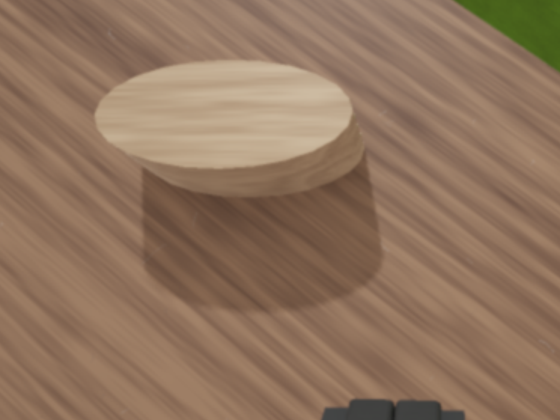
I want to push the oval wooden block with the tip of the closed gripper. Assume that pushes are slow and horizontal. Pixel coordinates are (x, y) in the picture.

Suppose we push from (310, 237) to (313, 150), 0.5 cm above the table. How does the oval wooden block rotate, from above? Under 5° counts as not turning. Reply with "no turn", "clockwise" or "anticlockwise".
anticlockwise
